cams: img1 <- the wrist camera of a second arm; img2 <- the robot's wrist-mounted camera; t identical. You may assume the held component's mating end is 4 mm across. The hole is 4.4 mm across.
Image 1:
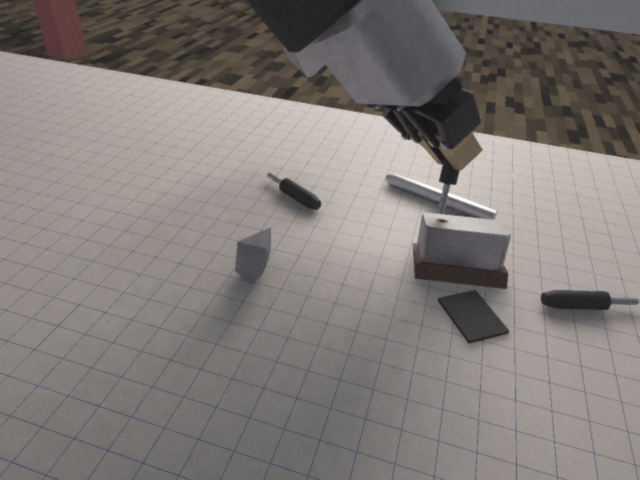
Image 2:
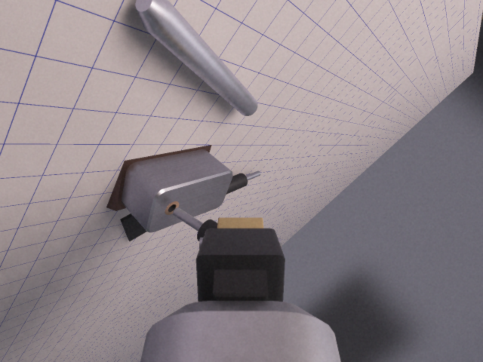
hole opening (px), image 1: (442,220)
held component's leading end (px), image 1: (440,213)
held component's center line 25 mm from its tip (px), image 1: (450,171)
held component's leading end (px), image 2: (175,211)
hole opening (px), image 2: (172,208)
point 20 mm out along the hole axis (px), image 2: (200,236)
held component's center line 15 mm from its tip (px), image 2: (200,227)
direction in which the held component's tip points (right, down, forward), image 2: [-0.78, -0.39, 0.48]
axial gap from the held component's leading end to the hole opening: 3.8 mm
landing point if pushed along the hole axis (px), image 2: (170,205)
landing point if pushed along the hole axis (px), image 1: (439,219)
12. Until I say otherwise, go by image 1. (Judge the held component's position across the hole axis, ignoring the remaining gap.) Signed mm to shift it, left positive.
-1.8 mm
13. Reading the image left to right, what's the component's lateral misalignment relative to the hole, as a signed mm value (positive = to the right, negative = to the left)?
-1.8 mm
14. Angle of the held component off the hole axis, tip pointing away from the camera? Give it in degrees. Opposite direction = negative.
-11
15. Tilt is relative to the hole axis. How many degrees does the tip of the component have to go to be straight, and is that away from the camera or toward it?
11°, away from the camera
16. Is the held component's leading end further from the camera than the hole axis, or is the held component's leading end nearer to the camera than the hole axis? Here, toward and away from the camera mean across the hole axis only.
further
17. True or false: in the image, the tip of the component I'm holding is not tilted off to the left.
False
